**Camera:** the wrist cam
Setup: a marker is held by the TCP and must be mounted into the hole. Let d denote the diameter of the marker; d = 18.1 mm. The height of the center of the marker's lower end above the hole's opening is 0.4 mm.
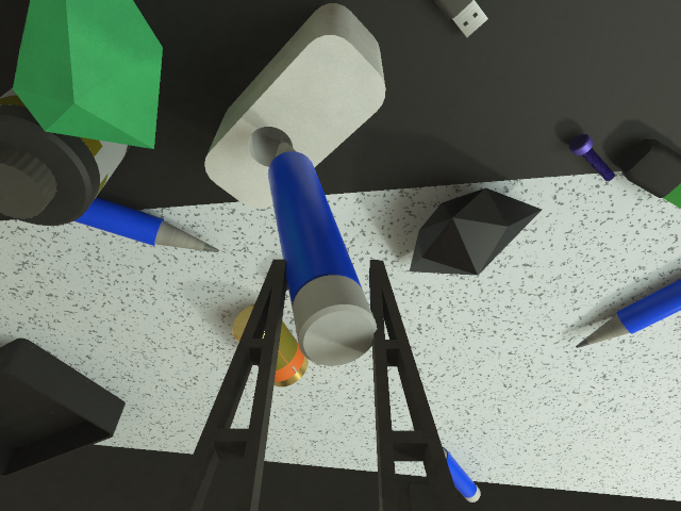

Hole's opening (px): x=270, y=147
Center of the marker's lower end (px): x=282, y=141
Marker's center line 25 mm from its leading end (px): x=287, y=161
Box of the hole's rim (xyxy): [247, 126, 292, 167]
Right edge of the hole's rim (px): x=292, y=153
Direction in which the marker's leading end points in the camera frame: [-0.19, -0.52, 0.83]
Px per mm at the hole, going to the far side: 1.9
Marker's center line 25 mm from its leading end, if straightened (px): x=275, y=170
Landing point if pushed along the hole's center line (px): x=282, y=140
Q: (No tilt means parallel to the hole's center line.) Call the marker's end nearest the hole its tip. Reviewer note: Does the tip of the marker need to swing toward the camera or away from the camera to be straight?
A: The tip needs to swing 11° toward the camera.
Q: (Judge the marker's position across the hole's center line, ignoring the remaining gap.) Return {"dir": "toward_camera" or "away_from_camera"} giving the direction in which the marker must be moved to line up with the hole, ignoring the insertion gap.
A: {"dir": "away_from_camera"}
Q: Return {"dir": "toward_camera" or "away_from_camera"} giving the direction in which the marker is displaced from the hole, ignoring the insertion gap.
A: {"dir": "toward_camera"}
